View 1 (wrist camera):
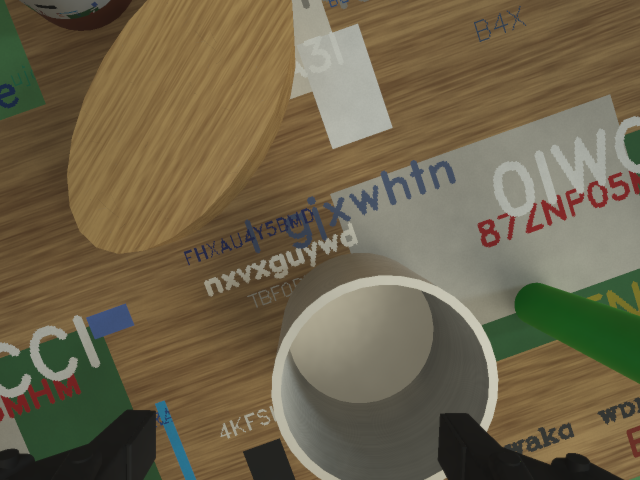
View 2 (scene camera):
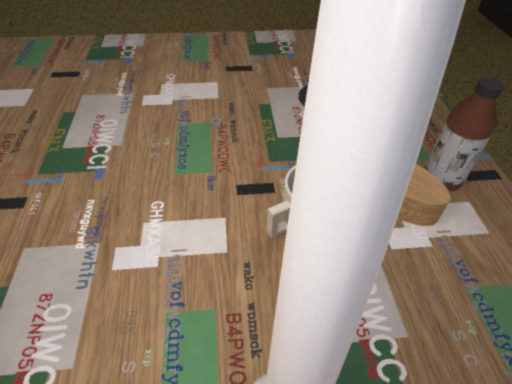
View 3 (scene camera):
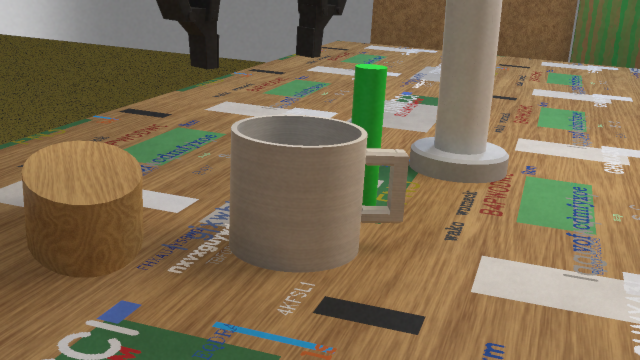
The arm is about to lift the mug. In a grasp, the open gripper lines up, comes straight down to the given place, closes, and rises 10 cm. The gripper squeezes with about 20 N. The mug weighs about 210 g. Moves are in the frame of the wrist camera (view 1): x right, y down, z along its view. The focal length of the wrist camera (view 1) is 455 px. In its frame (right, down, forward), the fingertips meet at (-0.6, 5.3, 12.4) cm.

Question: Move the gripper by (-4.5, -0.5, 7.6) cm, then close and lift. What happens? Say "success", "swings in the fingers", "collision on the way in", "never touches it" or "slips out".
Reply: success

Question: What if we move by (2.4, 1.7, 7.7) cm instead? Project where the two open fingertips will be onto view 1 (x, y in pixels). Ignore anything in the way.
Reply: (273, 396) and (446, 398)

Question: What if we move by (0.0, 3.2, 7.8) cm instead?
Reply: (219, 431) and (393, 433)

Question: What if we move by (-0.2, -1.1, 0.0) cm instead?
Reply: (148, 393) and (430, 396)

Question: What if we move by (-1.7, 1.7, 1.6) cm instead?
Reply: (121, 467) and (371, 469)

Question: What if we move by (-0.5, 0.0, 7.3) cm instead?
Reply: (206, 361) and (383, 364)

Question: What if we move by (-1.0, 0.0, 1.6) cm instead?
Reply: (142, 411) and (392, 413)

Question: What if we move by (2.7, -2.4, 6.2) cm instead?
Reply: (277, 309) and (464, 312)
